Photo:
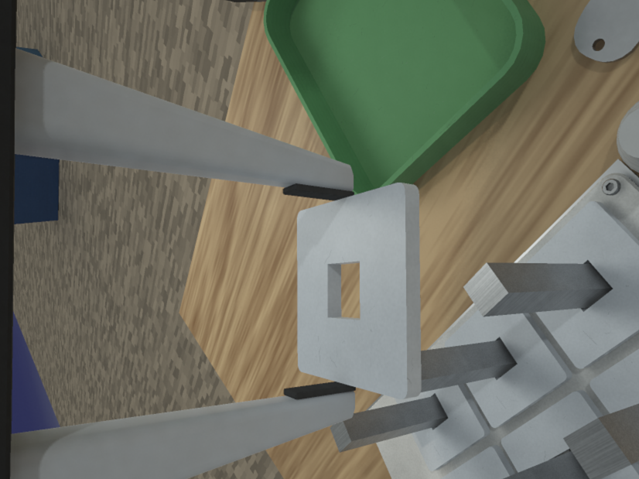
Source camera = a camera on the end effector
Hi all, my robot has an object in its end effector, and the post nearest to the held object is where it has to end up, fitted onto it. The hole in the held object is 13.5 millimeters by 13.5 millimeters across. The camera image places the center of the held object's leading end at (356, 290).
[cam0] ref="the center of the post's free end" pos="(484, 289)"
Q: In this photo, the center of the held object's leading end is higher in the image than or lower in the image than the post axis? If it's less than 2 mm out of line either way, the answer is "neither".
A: neither
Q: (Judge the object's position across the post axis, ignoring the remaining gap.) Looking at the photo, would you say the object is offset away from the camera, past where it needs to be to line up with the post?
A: Yes
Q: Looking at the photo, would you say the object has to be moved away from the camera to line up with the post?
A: No
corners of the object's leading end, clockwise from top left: (309, 213), (420, 182), (422, 398), (310, 369)
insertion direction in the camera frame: [0.82, -0.01, 0.57]
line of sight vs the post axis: 38.2 deg
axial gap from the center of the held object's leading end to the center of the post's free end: 45 mm
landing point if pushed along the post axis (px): (476, 286)
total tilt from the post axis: 1.2 deg
